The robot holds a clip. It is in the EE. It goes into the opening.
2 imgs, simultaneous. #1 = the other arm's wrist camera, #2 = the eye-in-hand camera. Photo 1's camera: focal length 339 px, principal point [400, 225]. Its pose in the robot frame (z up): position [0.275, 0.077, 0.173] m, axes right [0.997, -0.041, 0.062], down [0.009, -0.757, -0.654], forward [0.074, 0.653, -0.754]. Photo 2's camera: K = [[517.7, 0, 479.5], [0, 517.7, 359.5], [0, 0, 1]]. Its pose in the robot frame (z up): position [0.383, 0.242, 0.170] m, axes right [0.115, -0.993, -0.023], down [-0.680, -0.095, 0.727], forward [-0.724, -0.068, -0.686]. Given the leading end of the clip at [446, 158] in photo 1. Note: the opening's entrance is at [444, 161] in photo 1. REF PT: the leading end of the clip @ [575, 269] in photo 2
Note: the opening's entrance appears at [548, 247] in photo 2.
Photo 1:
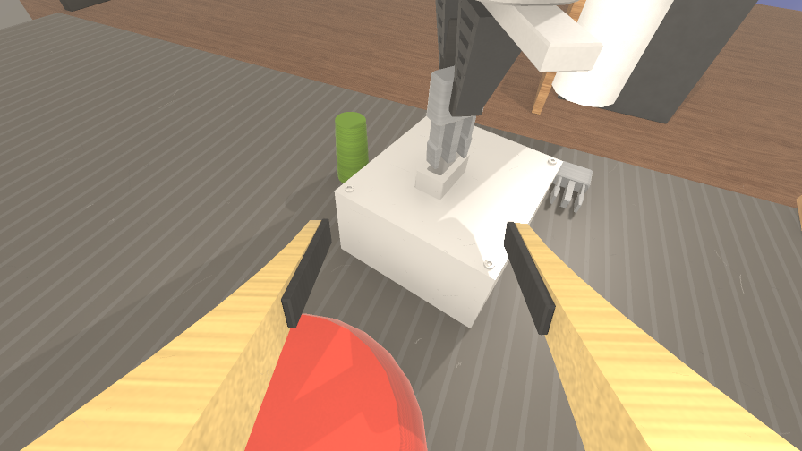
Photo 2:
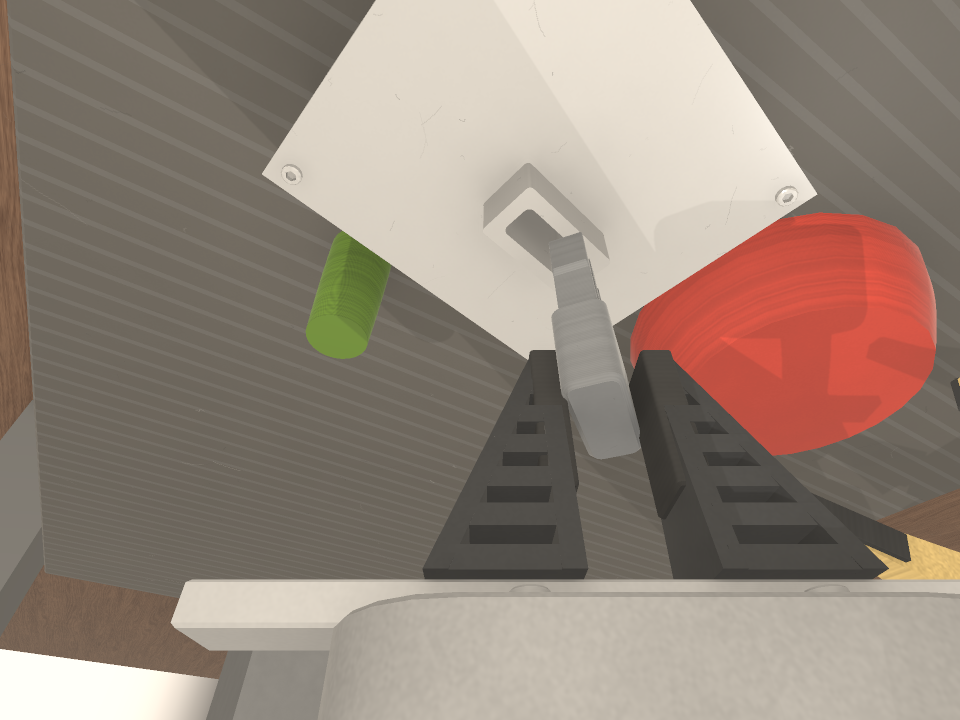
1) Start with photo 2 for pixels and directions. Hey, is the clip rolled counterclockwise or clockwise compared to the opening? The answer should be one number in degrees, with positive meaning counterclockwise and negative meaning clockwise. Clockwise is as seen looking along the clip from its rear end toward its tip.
-25

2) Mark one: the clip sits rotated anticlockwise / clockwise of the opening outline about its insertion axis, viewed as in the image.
clockwise

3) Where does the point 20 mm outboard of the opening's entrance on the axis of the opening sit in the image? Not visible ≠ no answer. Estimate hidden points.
[554, 299]

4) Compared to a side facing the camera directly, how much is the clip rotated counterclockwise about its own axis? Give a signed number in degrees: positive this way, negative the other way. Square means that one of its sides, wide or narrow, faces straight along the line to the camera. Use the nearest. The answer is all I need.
5

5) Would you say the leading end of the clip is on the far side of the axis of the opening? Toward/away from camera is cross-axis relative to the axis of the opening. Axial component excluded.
yes

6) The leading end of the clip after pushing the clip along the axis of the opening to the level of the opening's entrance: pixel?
[572, 252]

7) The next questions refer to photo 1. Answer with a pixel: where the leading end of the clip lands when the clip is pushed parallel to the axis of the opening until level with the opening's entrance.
[444, 169]

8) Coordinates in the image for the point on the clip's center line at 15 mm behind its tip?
[451, 133]

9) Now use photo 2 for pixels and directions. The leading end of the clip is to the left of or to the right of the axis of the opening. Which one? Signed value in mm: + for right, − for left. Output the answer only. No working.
6

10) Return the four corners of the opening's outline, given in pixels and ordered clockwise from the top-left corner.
[502, 230], [529, 206], [591, 262], [564, 282]

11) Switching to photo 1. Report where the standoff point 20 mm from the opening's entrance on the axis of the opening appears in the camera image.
[450, 128]

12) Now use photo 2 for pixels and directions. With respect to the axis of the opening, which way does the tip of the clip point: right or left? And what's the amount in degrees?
1 deg left

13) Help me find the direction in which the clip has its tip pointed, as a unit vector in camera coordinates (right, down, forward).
[0.00, -0.74, 0.67]

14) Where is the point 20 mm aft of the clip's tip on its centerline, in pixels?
[586, 327]

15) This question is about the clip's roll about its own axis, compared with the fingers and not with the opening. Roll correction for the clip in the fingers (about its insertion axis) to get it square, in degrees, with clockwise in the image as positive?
22°

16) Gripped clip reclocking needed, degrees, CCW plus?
-22°

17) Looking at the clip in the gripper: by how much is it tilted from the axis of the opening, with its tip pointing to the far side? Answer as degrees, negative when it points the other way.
-2

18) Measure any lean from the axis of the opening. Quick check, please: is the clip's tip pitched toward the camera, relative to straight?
Yes

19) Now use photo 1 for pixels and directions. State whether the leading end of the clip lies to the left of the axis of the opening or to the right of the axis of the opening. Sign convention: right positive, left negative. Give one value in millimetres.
1

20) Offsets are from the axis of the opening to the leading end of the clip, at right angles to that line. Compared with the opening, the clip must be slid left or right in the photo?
Left
